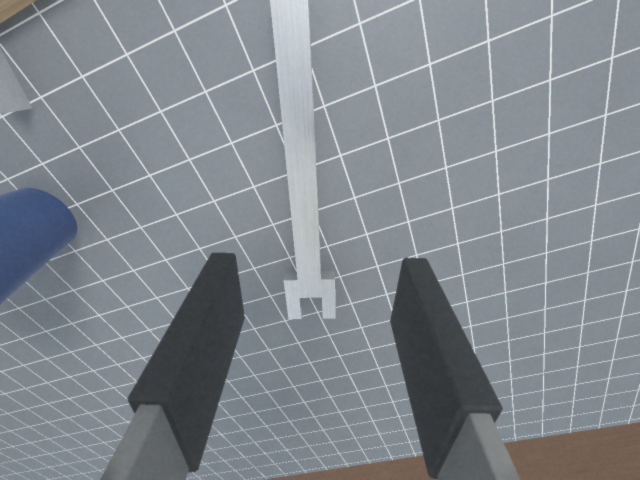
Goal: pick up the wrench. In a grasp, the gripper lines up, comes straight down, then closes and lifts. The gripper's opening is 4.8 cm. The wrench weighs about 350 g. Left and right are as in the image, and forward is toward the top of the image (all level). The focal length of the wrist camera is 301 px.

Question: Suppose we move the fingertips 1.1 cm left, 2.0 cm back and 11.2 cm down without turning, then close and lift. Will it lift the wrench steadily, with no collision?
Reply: Yes

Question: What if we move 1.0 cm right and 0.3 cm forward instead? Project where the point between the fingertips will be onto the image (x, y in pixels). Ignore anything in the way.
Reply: (350, 282)

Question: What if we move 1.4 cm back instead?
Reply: (318, 322)
